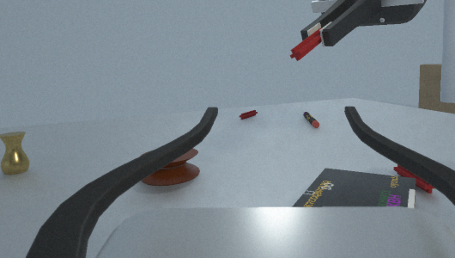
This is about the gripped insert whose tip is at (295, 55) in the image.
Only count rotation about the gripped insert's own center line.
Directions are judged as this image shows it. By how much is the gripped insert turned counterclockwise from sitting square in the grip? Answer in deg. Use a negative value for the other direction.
21
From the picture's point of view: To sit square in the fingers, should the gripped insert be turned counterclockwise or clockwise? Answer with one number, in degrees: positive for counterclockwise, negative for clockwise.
-21
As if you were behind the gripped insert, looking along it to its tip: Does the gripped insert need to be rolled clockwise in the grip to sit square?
No
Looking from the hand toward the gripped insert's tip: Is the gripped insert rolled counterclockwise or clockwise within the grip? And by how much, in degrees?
21° clockwise
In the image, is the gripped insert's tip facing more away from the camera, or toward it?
Toward
